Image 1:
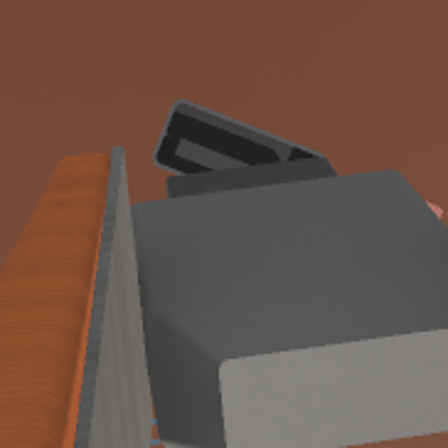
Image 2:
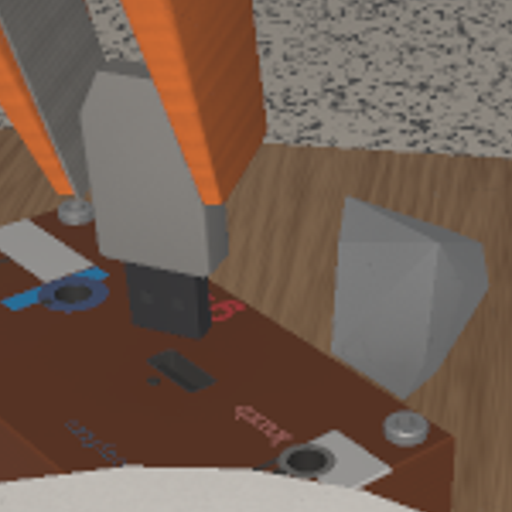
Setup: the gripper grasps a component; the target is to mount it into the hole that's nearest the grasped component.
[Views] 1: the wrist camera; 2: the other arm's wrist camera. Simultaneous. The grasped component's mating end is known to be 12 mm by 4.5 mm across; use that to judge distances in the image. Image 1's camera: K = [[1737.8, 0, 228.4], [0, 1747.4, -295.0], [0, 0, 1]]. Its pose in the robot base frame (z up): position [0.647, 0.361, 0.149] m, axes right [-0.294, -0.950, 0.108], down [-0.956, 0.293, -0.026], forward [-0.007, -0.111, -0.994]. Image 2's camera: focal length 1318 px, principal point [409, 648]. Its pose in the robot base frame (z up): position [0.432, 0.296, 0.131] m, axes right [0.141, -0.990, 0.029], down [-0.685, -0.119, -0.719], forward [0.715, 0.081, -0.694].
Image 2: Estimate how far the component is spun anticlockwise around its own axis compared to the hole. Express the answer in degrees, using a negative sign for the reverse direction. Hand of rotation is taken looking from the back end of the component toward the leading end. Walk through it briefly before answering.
Across its leading end, its midline runs from [138, 319] to [206, 334]
Matched to the hole, that would run from [150, 311] to [194, 342]
So it's rolled about 28° anticlockwise
Answer: +28
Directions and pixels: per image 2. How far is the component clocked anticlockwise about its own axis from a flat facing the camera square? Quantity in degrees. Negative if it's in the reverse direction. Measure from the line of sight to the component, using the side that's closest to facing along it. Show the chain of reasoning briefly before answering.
Across its leading end, its midline runs from [138, 319] to [206, 334]
Square to the camera, that would run from [133, 329] to [210, 324]
So it's rolled about 30° clockwise
Answer: -30
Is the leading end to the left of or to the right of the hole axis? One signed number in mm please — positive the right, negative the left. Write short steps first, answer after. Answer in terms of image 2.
Leading end at [172, 326], hole at [181, 370]
Gap along the axis ≈ 8.4 mm
Pushed straight in, it lands at [177, 372]
Its miss has a component of 3.9 px to the left
Scale that way ≈ 6.21 px/mm
Offset = 3.9 / 6.21 = 0.6 mm
Answer: -0.6
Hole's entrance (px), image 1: [239, 159]
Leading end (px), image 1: [249, 196]
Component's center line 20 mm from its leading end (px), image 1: [287, 278]
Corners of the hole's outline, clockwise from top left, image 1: [178, 100], [324, 158], [300, 218], [153, 161]
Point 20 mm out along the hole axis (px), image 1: [273, 229]
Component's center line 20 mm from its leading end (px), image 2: [159, 206]
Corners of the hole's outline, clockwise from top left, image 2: [146, 360], [171, 349], [216, 381], [191, 392]
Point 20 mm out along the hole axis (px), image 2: [169, 257]
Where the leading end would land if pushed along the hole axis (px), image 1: [236, 169]
